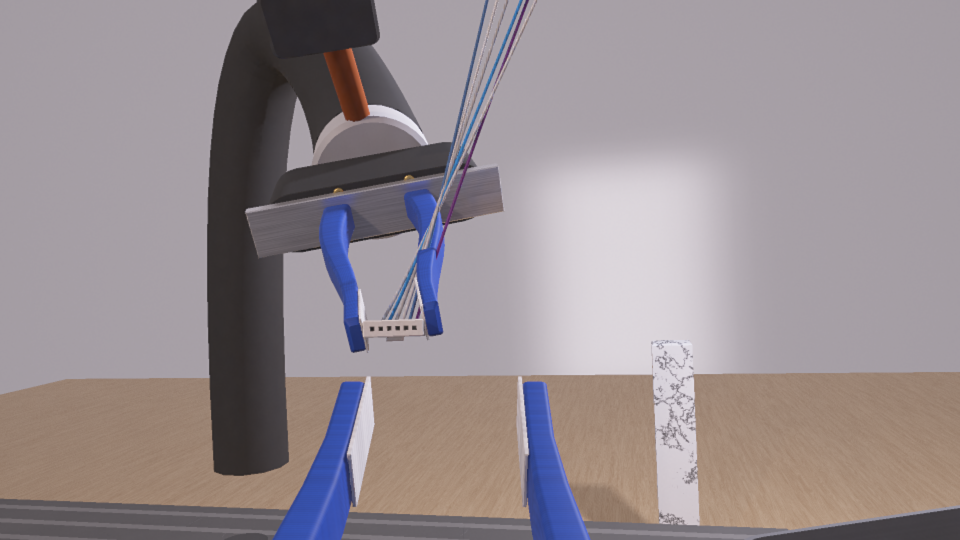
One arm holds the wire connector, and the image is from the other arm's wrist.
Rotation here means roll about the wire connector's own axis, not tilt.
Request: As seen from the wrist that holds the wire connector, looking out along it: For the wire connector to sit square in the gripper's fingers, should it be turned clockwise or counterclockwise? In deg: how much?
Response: Clockwise, 10°

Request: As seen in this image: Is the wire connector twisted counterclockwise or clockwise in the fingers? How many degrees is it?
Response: Clockwise, 10°

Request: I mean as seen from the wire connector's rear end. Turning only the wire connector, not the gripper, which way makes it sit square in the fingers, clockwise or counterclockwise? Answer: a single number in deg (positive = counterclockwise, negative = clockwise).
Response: -10

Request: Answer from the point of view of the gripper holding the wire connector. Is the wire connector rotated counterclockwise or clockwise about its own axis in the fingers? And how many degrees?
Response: Counterclockwise, 10°
